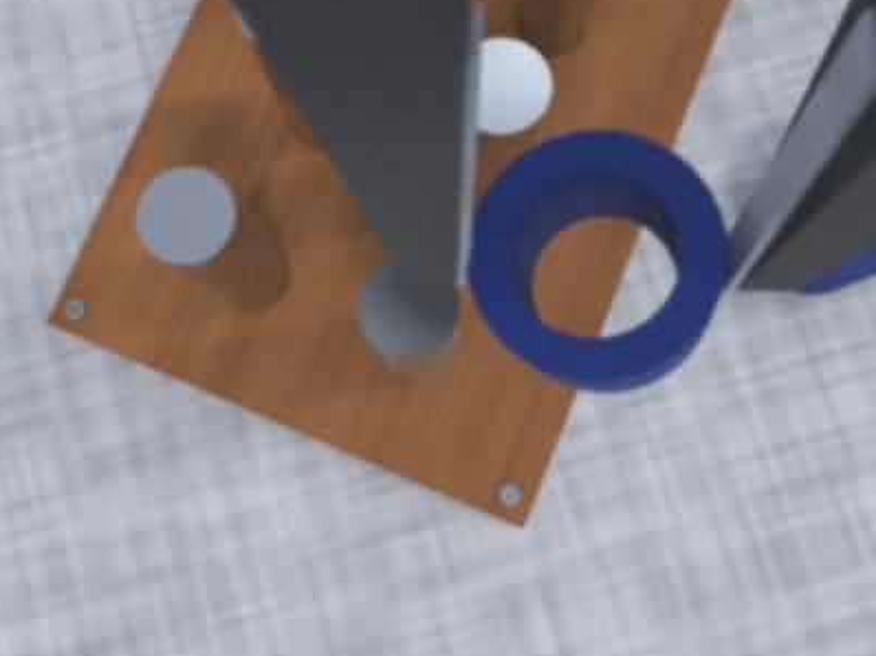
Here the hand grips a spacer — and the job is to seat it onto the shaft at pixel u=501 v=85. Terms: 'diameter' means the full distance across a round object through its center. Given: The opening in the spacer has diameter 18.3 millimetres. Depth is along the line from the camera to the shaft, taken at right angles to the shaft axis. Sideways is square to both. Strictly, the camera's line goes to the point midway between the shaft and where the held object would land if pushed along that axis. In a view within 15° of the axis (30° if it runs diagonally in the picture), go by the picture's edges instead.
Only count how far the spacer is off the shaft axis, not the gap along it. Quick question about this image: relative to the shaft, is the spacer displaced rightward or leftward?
It's displaced rightward.

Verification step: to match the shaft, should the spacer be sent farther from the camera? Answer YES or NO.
YES

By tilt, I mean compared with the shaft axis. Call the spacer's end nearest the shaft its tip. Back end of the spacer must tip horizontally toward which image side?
Right

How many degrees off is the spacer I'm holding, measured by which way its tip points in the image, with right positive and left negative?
11°

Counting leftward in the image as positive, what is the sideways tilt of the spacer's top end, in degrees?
11°
